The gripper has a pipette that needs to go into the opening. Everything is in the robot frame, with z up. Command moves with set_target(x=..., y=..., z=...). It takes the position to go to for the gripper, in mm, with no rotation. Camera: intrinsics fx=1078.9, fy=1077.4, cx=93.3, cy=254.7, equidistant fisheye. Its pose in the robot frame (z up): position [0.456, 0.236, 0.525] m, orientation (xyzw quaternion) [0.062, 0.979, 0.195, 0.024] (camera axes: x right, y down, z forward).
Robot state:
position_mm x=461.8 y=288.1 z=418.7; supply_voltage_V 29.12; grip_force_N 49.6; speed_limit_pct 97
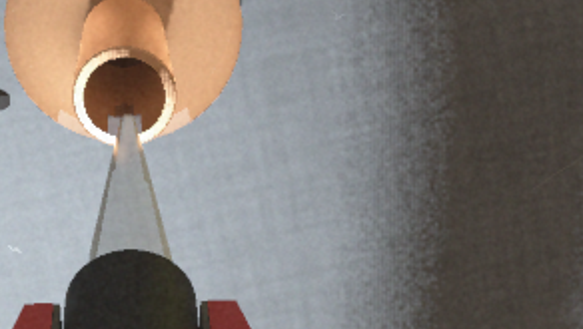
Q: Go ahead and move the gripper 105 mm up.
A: set_target(x=461.8, y=288.1, z=523.7)
